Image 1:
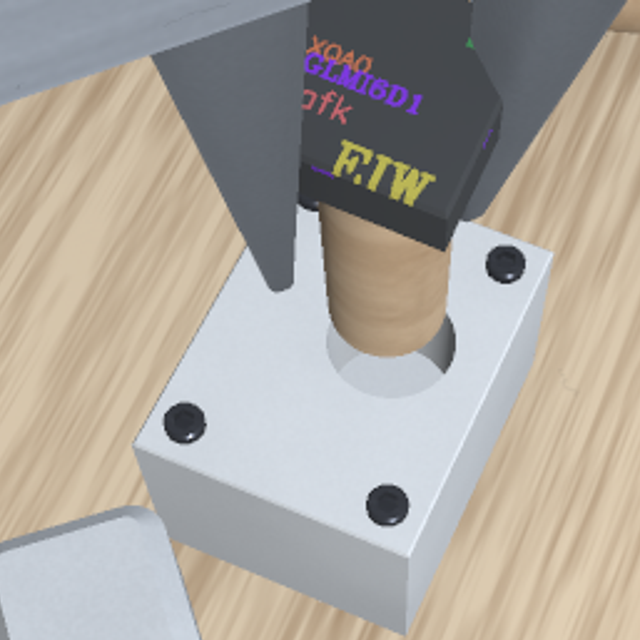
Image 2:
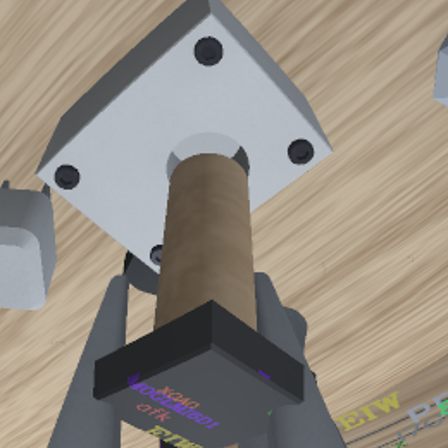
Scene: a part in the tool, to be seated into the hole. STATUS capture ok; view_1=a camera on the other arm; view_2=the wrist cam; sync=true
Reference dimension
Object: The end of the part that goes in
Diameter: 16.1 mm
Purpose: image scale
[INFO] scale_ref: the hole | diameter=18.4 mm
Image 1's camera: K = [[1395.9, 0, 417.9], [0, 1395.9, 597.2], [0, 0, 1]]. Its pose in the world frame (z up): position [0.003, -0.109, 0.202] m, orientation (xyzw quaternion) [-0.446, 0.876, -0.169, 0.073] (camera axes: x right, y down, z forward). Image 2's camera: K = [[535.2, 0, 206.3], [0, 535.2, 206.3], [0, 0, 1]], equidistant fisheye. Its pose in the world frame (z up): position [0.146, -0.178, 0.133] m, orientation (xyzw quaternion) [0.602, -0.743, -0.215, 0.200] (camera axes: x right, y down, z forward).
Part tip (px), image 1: [387, 302]
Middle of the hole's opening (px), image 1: [391, 341]
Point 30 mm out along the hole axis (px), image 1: [392, 209]
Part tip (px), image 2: [209, 185]
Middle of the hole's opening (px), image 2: [208, 169]
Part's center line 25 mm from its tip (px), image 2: [206, 276]
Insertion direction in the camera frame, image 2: [-0.04, -0.56, 0.83]
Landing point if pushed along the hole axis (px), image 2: [207, 165]
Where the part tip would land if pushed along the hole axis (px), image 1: [387, 335]
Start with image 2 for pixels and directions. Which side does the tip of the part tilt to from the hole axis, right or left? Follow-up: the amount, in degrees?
4 degrees right
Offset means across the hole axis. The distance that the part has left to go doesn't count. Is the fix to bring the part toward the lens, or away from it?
Away from the lens, 1.1 mm.
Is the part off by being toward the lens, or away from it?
Toward the lens, 1.1 mm.
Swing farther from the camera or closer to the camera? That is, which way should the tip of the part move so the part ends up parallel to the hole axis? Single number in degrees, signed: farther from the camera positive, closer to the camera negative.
6
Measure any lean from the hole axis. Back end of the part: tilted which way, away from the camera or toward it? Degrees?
Away from the camera, 6°
